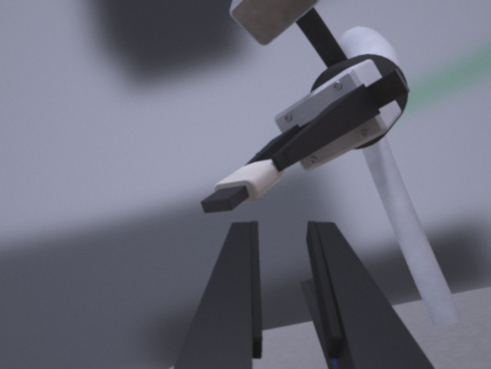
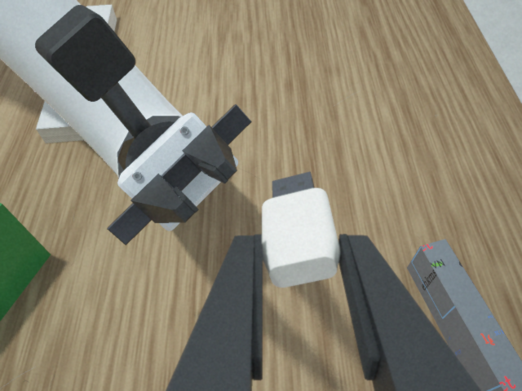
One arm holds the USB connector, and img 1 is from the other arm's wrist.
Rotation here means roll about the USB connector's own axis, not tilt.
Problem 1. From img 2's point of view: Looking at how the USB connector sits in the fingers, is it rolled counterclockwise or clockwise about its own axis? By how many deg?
Counterclockwise, 16°

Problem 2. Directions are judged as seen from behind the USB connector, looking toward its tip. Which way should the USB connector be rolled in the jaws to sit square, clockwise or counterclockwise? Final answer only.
Clockwise
